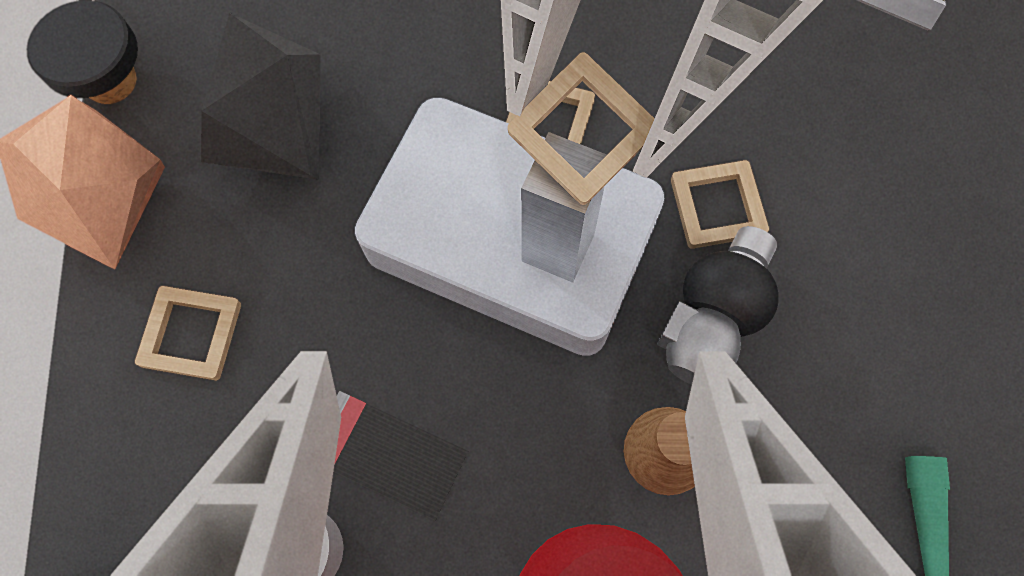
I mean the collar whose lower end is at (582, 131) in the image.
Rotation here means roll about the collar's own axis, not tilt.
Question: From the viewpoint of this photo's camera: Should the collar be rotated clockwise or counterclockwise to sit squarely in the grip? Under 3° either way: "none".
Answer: Counterclockwise
